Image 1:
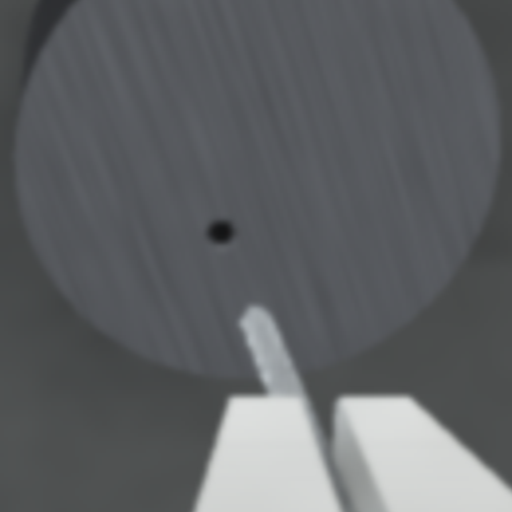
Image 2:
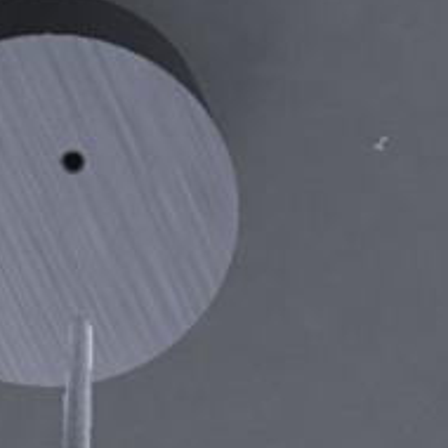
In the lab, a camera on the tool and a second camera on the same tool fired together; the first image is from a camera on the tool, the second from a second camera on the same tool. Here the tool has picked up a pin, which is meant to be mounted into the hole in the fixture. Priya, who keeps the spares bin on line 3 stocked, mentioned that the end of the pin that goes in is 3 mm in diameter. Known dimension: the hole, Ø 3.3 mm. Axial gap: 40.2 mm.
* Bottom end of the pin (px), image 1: (250,307)
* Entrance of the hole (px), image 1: (221,234)
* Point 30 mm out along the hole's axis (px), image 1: (241,332)
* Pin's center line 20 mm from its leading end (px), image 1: (279,377)
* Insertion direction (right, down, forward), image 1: [0.00, -0.45, 0.89]
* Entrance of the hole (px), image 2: (72,162)
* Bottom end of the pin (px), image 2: (81,312)
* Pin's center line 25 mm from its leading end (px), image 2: (77,424)
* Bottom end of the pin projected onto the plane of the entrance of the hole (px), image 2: (76,206)
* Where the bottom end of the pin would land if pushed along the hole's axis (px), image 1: (222,178)
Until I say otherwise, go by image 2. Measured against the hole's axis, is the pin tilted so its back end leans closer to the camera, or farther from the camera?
Farther
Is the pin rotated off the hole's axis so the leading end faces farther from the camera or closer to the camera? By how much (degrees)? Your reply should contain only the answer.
Closer, 5°
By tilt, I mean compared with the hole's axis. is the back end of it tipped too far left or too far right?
left
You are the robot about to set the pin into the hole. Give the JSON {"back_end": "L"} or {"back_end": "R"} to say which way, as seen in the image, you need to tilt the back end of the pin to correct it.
{"back_end": "R"}
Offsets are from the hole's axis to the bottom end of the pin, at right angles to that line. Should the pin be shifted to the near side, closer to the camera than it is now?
Yes
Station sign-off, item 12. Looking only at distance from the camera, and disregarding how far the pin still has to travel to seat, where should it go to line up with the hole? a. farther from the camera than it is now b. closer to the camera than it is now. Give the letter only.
b
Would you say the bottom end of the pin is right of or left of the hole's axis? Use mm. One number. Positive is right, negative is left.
0
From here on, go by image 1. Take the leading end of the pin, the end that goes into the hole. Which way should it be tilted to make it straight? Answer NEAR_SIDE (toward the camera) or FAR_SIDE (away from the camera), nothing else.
NEAR_SIDE
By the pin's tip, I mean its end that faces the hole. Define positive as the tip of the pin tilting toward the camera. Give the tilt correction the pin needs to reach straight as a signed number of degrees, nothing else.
4
